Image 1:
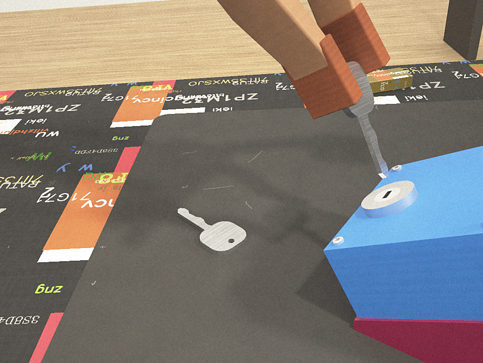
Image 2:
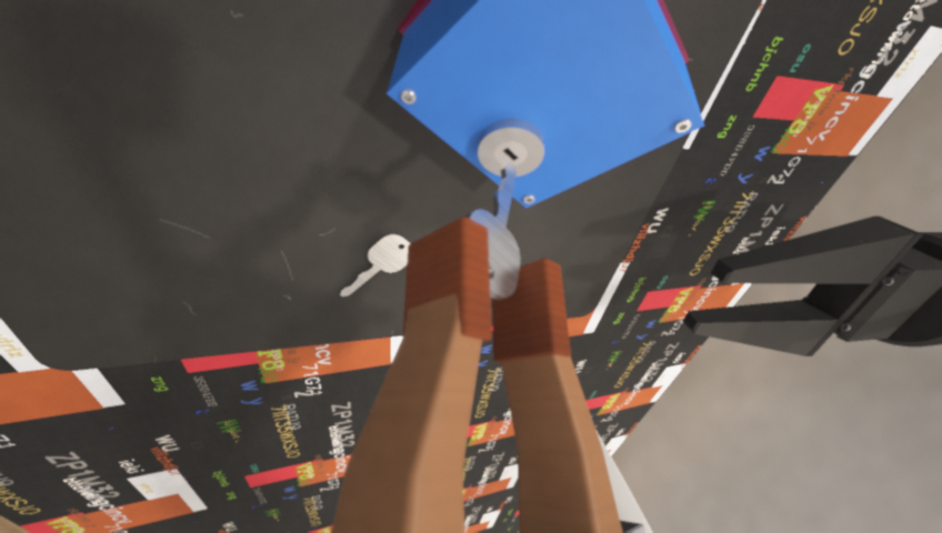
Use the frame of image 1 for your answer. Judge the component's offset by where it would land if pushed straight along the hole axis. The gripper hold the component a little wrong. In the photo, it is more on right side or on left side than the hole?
Right side

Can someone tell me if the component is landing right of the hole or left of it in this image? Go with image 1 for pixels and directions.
It's landing right of it.

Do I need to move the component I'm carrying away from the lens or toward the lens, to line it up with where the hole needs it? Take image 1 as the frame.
I need to move it toward the lens.

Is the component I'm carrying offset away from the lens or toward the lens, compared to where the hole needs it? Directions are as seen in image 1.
It's offset away from the lens.

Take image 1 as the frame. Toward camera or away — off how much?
1.0 mm away from the camera.

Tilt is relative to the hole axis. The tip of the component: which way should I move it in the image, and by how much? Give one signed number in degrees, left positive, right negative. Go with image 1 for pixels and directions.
-4.9°

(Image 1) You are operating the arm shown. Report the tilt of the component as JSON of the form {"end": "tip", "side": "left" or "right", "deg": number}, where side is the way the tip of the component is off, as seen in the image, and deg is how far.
{"end": "tip", "side": "left", "deg": 4.9}

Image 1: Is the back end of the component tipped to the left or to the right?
right

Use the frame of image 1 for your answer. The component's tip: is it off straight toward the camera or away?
Toward, by 8.3°.
